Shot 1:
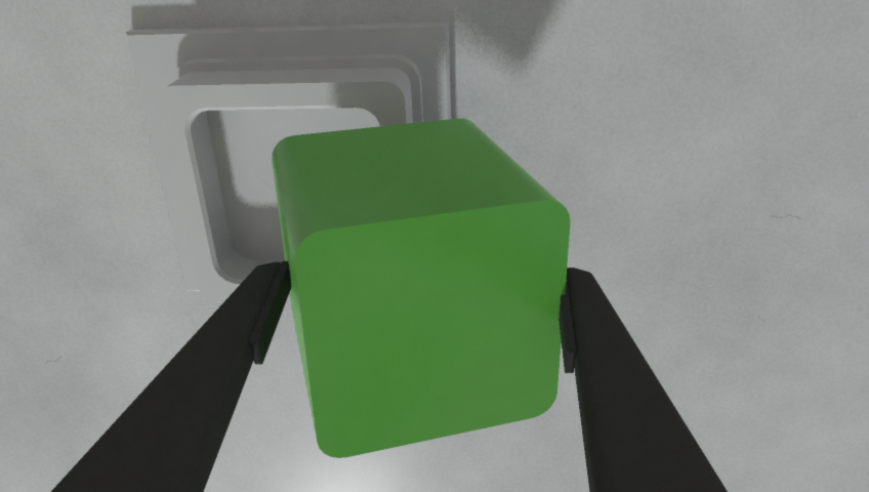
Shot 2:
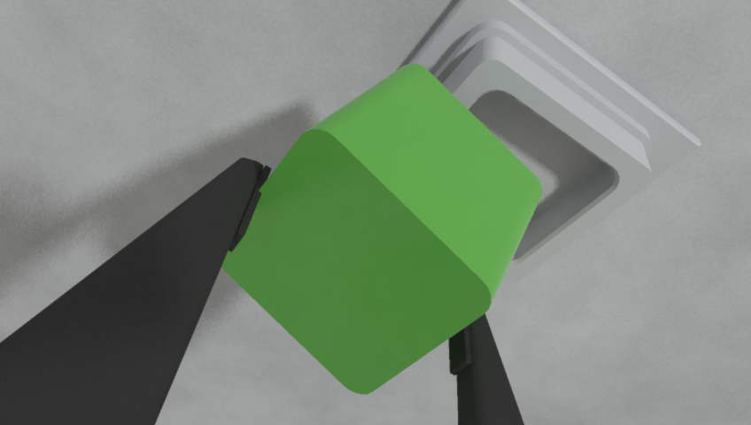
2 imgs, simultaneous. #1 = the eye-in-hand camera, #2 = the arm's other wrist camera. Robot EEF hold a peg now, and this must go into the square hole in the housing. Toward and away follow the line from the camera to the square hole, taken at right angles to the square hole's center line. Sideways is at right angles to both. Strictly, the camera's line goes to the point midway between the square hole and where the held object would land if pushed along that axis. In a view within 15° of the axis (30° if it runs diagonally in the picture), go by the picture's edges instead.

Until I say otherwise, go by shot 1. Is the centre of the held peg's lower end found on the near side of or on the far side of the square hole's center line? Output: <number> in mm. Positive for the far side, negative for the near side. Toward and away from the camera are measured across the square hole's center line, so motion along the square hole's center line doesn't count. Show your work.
Shot 1: leading end at (383,223), square hole at (293,201)
Shot 2: leading end at (422,181), square hole at (501,187)
Let g be the gap along the axis, d the offset away from shot 1's camera, and s the offset to the right in shot 1
s ≈ 19.0 mm
In shot 1 it looks -5.4 mm out along the axis: 0.48 g + 0.87 d - 0.11 s = -5.4
In shot 2 it looks -1.9 mm out along the axis: 0.62 g - 0.26 d - 0.74 s = -1.9
Solving: g = 14.6 mm, d = -11.9 mm
So: -11.9

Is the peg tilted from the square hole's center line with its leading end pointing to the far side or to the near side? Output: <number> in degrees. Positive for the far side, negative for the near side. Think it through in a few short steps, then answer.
Leading end at (383,223)
30 mm back along its center line: (422,299)
If it were straight, that would be at (358,303)
The difference has a component of 24.4 px to the near side
At about 5.22 px/mm, that's 24.4 / 5.22 = 4.7 mm
Its tail end leans asin(4.7 / 30) = 9° that way, so its leading end points to the far side
So: 9

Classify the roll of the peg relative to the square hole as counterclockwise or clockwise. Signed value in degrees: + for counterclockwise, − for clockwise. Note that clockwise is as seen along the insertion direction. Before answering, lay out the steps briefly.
Across its leading end, its midline runs from (281,237) to (479,210)
Matched to the square hole, that would run from (282,239) to (479,208)
So it's rolled about 1° clockwise
So: -1

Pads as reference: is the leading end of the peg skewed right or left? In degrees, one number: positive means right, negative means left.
-20

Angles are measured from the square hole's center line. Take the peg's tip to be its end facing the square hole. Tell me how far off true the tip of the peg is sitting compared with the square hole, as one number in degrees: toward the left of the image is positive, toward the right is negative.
18°
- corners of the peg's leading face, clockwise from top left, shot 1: (268,137), (480,115), (478,294), (293,324)
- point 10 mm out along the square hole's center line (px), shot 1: (281,220)
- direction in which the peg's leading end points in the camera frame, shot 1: [-0.27, -0.44, 0.86]
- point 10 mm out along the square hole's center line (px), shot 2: (502,213)
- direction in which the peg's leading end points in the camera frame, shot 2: [0.41, -0.44, 0.80]
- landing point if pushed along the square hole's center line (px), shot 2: (427,144)
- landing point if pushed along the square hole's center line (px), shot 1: (393,194)
